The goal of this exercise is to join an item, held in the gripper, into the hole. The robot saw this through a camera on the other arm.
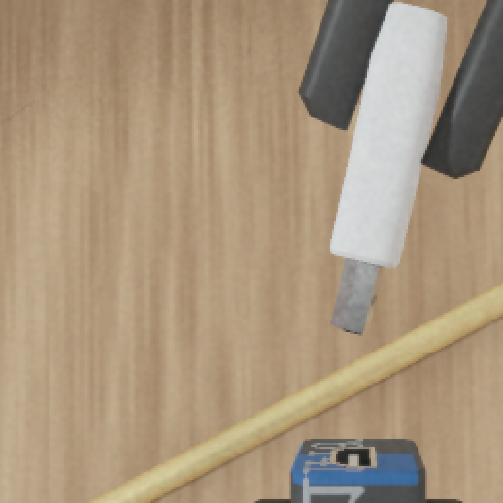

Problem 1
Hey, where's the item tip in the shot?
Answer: (350, 327)

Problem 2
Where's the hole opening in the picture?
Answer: (353, 456)

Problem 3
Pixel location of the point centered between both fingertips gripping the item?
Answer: (384, 146)

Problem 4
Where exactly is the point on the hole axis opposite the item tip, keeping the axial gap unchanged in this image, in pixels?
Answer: (353, 326)

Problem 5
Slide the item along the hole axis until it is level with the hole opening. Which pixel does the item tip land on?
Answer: (350, 461)

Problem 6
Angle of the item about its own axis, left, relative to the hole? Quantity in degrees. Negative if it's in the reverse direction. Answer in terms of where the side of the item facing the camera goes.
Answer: 4

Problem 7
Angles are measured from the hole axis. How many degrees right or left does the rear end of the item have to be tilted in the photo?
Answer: 13° left.

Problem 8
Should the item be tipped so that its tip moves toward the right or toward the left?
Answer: Its tip should move toward the right.

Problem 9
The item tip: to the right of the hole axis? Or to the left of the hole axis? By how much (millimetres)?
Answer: left, 0.4 mm

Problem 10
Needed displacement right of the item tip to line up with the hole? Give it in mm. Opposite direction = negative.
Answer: 0.4

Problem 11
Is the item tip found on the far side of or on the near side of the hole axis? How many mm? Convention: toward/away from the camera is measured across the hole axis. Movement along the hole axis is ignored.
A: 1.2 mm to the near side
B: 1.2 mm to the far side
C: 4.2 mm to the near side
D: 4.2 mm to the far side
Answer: C

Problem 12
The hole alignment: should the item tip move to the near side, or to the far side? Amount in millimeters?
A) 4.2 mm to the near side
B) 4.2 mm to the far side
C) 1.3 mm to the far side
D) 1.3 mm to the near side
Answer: B

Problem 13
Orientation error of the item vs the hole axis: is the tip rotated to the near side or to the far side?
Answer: far side
